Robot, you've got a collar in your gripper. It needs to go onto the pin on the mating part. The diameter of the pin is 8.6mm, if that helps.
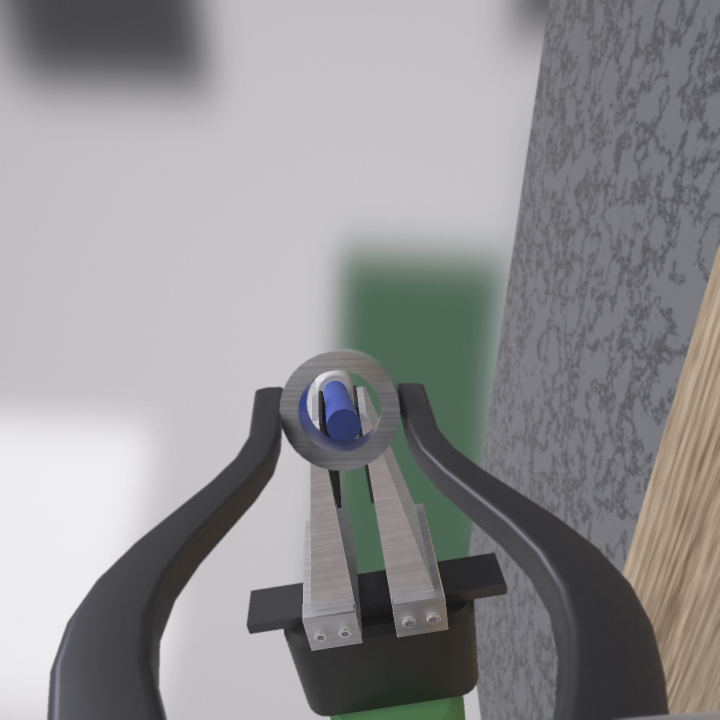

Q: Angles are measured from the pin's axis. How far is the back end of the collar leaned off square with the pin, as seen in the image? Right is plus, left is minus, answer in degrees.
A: -8°

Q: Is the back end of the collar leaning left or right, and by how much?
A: Left, 8°

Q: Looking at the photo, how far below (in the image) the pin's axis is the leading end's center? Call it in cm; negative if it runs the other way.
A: -0.72

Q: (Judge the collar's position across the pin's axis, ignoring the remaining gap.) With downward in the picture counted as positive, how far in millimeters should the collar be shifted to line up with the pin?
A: +7.2 mm
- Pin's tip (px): [343, 425]
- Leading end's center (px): [344, 403]
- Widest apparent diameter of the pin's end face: 34 px
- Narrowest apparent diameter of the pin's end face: 33 px
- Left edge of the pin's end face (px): [326, 426]
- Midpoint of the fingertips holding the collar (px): [340, 391]
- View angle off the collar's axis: 10°
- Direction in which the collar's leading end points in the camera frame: [0.06, -0.07, 1.00]
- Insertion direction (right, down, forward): [-0.08, -0.08, 0.99]

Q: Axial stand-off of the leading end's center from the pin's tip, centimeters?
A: Can't tell exactly when looking along the axis: roughly 0.00 to 1.40 cm. A side view would settle it.
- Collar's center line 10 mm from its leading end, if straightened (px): [346, 410]
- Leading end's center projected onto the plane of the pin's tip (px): [342, 397]
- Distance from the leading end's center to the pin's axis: 0.72 cm
